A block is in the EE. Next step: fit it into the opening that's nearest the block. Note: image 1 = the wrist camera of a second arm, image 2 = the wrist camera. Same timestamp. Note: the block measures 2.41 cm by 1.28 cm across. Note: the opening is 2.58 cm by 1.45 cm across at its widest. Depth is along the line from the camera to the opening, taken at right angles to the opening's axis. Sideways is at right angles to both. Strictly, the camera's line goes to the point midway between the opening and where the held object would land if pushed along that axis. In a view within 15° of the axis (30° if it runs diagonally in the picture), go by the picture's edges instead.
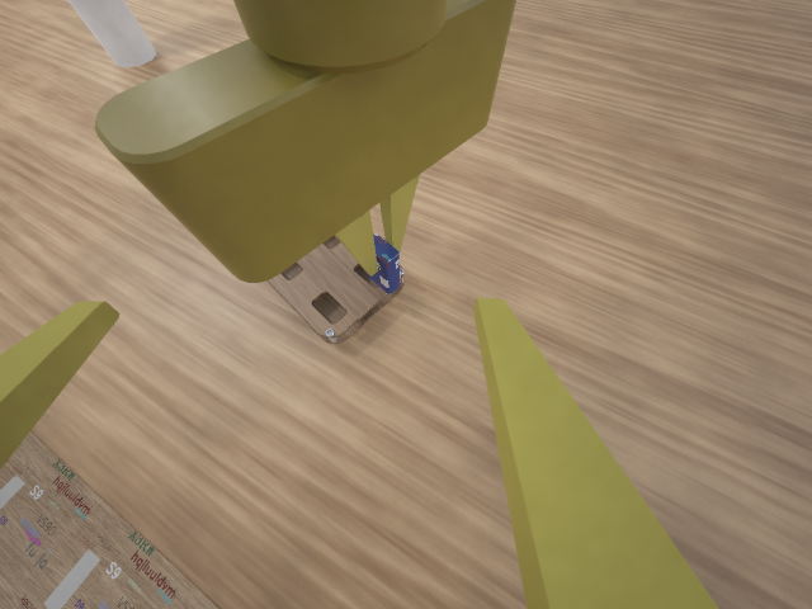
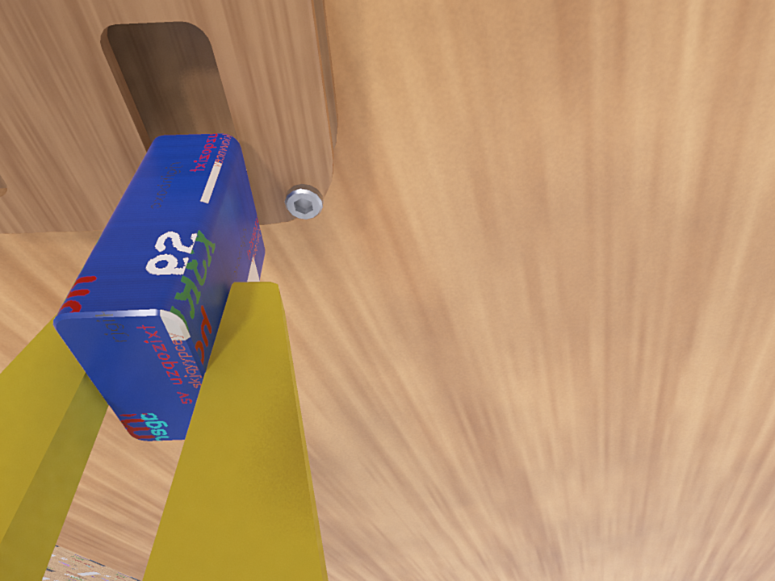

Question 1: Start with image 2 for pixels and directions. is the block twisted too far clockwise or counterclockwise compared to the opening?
clockwise

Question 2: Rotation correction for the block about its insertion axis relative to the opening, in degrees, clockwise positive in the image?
-2

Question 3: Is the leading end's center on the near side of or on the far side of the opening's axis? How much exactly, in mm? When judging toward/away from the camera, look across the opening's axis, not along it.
9.9 mm to the far side

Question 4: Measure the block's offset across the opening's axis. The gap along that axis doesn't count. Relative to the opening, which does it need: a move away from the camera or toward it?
toward

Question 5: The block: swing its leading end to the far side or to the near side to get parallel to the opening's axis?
near side

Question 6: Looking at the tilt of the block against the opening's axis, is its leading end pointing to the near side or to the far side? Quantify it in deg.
3° to the far side
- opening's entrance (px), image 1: (370, 273)
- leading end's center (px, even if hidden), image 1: (384, 279)
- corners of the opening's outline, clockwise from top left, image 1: (351, 268), (366, 257), (389, 277), (375, 289)
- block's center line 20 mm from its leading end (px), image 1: (381, 262)
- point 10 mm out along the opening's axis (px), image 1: (368, 265)
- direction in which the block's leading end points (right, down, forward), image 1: [0.02, 0.50, 0.87]
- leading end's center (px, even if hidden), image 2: (214, 202)
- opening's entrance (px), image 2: (181, 116)
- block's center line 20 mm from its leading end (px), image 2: (184, 291)
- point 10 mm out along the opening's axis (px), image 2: (161, 154)
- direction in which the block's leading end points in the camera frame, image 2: [-0.04, -0.70, 0.71]
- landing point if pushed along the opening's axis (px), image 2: (218, 190)
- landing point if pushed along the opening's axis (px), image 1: (384, 282)
